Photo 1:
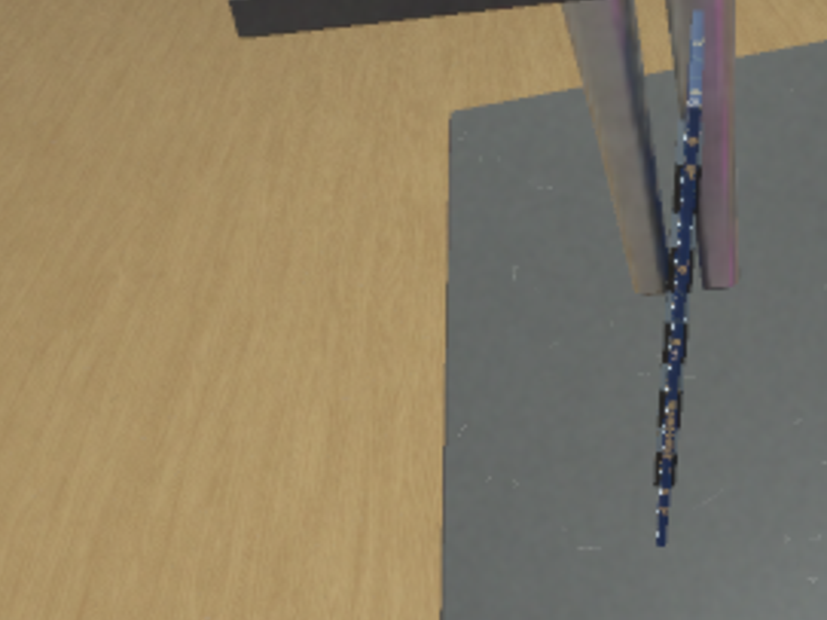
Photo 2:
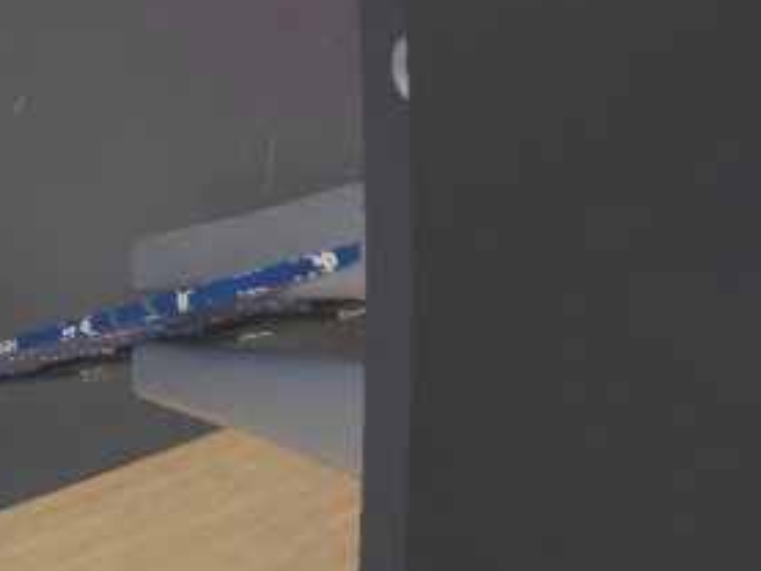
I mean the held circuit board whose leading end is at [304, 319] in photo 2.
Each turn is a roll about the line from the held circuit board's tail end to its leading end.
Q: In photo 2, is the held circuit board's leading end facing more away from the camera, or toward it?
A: away

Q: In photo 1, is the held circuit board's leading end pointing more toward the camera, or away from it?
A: toward

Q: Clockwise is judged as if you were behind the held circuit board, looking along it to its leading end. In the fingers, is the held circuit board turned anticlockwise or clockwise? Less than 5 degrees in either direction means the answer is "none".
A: anticlockwise
